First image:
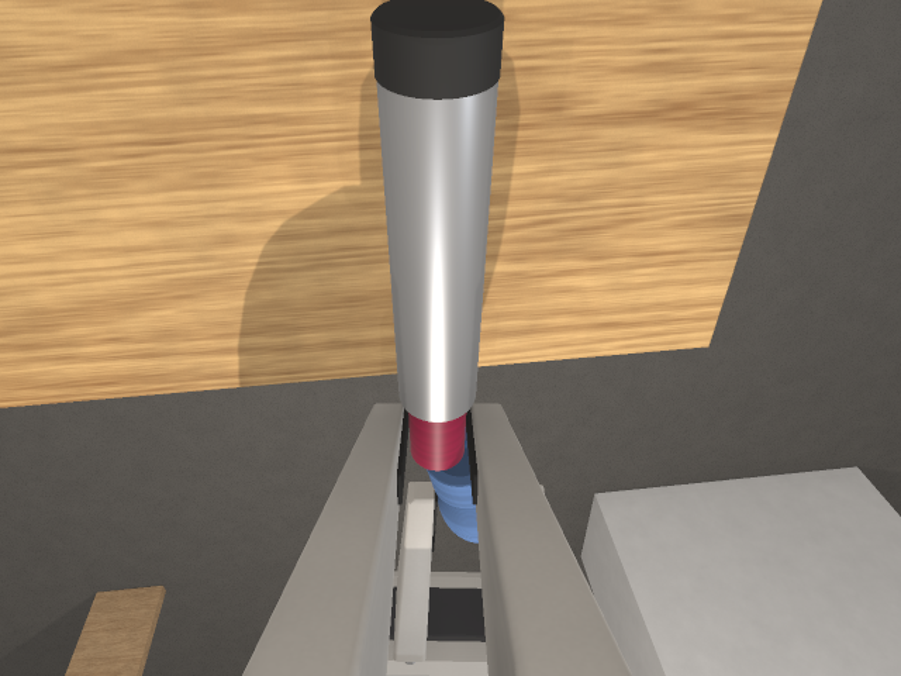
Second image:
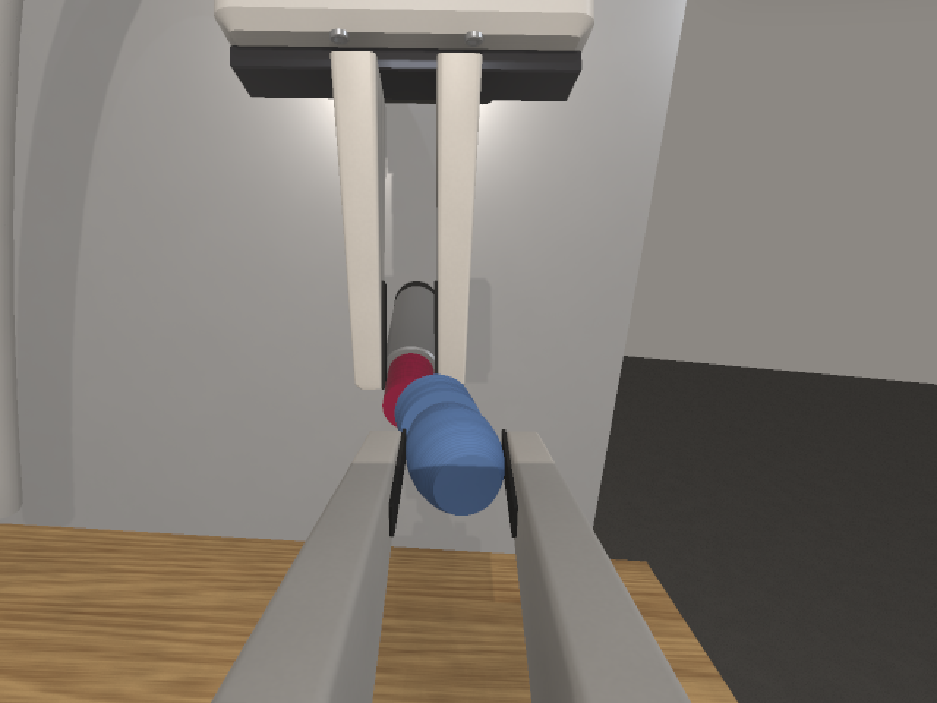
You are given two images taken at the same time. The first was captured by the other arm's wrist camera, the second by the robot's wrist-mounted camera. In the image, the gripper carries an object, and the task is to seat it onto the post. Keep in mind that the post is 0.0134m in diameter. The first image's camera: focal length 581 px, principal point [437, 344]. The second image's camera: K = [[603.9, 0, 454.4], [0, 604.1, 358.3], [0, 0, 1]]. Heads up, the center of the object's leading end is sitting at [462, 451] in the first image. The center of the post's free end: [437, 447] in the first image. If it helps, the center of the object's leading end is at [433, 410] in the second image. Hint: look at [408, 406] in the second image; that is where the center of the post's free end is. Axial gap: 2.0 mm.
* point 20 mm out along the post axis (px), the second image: [405, 445]
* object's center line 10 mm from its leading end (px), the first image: [468, 473]
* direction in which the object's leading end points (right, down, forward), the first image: [-0.19, -0.70, -0.69]
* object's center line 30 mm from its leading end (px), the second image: [461, 473]
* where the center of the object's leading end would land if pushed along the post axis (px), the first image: [462, 447]
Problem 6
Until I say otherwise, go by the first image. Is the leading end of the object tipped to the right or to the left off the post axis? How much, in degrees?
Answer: left, 11°
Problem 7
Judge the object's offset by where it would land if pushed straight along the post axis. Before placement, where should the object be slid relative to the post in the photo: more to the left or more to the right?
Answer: It should be slid more to the left.
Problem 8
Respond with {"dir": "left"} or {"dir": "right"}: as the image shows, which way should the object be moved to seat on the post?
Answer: {"dir": "left"}
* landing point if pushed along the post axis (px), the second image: [433, 407]
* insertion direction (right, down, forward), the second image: [-0.04, -0.36, 0.93]
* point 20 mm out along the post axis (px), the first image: [437, 490]
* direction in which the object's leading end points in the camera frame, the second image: [-0.22, -0.35, 0.91]
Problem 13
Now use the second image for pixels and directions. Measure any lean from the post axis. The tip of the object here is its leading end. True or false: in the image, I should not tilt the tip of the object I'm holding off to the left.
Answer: True
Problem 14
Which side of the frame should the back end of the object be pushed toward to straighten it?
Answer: Left
